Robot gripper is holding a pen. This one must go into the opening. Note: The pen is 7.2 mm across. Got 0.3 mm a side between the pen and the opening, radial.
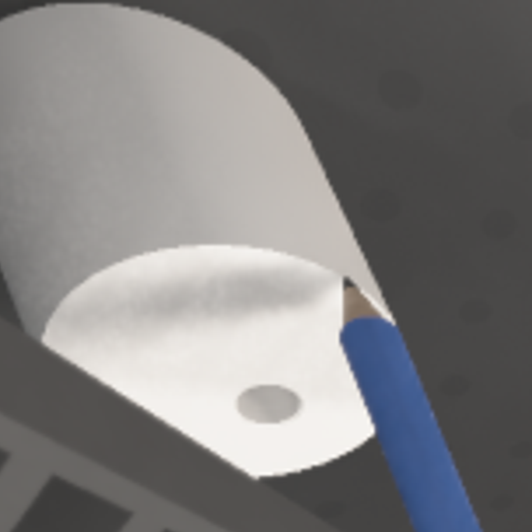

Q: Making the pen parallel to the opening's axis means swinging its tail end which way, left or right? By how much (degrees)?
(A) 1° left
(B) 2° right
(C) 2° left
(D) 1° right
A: B
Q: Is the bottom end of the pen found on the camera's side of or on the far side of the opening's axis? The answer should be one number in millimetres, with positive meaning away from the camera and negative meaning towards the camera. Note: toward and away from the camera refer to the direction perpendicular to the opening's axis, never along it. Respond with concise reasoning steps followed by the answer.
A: Leading end at (346, 278), opening at (269, 406)
Gap along the axis ≈ 0.2 mm
Pushed straight in, it lands at (346, 277)
Its miss has a component of 114.8 px towards the camera
Scale that way ≈ 5.99 px/mm
Offset = 114.8 / 5.99 = 19.2 mm
Answer: -19.2
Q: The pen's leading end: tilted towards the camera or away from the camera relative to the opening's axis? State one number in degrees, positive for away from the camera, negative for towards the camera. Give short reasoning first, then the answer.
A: If it were straight, the pen would be seen about 45° from end-on
It's seen about 48° from end-on
Its tail end leans 48 - 45 = 3° away from the camera, so its leading end points towards the camera
Answer: -3
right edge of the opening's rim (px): (299, 400)
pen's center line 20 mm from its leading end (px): (399, 410)
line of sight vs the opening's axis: 49°
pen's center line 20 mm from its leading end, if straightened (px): (404, 404)
